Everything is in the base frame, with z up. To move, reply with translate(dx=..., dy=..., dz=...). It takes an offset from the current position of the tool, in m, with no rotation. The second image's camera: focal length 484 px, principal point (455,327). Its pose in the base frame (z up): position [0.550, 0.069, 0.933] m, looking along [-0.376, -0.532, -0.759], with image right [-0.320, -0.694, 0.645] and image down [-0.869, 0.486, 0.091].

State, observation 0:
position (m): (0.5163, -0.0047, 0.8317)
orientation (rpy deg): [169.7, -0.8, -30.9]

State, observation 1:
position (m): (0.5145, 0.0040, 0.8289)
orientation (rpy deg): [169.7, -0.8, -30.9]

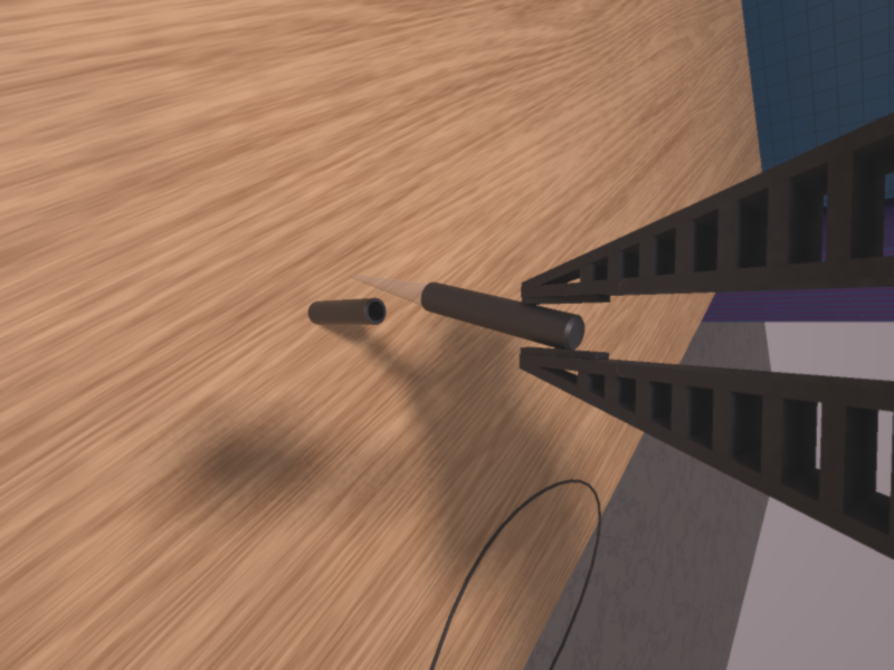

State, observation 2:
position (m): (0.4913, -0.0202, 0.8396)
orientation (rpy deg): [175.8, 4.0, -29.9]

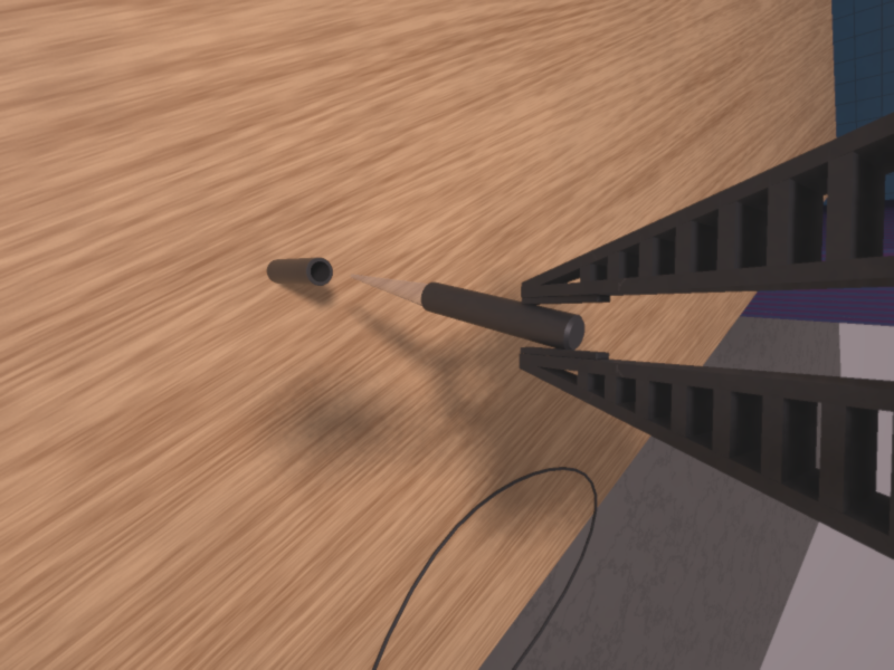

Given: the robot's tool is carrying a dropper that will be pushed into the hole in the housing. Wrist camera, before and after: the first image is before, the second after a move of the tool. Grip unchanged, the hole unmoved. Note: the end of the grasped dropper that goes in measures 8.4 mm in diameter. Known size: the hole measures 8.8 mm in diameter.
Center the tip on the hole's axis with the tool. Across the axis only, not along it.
translate(dx=0.0042, dy=0.0048, dz=0.0000)

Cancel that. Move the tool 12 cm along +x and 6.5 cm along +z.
translate(dx=0.1200, dy=0.0000, dz=0.0650)
